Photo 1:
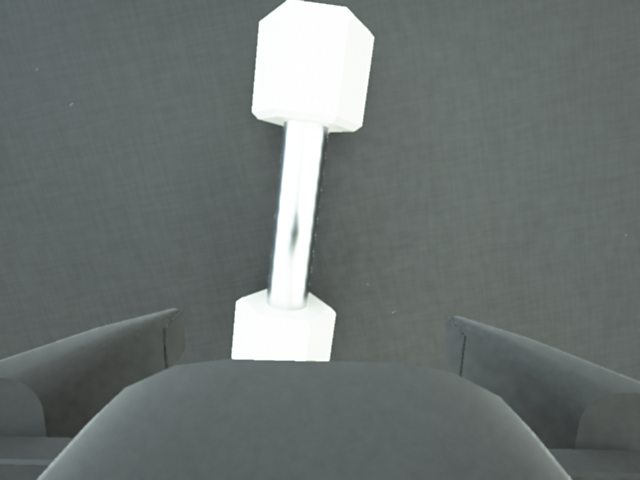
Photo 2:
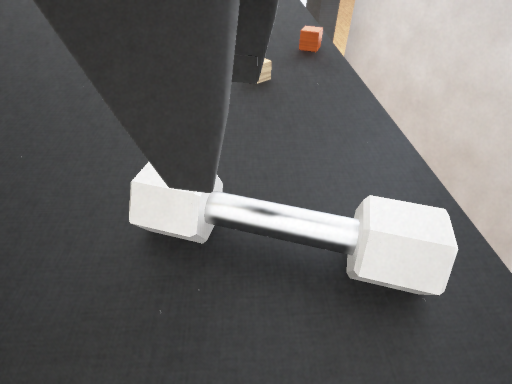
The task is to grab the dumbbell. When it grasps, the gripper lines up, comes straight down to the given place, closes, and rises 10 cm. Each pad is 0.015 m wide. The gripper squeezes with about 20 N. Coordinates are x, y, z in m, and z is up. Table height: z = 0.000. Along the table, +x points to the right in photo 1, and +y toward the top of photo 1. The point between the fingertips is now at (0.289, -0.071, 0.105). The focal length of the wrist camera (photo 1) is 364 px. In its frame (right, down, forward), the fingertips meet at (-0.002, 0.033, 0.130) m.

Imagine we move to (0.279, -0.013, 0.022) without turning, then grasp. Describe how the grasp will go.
It swings in the fingers, since they grip too far from its center of mass.

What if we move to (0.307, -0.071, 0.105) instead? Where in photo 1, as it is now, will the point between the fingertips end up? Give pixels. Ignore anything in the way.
(363, 333)

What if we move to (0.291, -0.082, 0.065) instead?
(319, 316)

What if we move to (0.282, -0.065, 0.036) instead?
(302, 265)

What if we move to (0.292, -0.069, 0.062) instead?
(321, 289)
